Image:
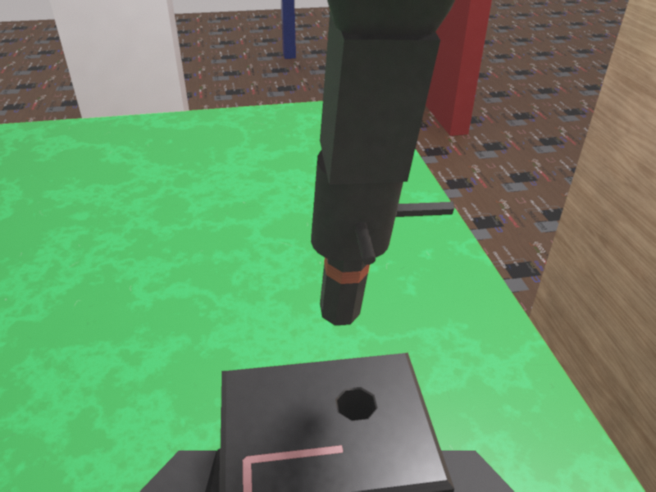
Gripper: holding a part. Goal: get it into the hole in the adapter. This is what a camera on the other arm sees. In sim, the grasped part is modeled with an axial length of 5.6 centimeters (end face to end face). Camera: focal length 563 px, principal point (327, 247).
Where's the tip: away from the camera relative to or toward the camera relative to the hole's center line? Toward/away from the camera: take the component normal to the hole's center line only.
Away
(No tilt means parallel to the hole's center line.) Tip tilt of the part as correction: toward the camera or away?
As correction, the tip should be tilted 10° toward the camera.
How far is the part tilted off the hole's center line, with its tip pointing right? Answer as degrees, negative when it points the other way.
-5
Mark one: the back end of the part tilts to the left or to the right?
right
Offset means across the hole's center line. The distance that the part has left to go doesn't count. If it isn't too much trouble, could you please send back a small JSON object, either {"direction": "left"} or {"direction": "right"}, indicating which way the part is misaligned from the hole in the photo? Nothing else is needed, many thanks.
{"direction": "left"}
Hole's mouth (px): (356, 403)
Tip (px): (339, 310)
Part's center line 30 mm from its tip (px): (369, 113)
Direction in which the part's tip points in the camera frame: [-0.08, 0.69, 0.72]
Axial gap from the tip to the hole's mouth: 15.1 mm
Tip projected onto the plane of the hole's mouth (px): (337, 386)
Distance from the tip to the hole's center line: 4.0 mm
